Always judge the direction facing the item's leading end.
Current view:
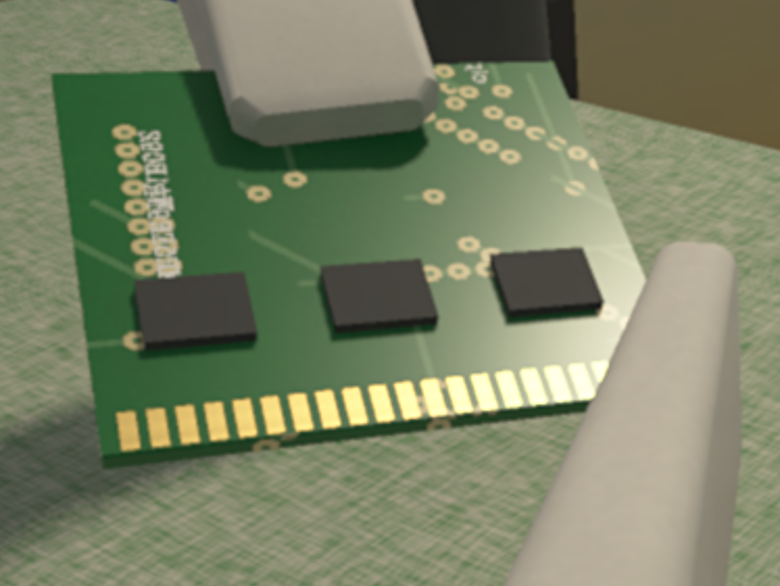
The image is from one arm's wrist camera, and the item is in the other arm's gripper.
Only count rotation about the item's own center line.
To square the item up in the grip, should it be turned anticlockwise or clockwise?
Anticlockwise
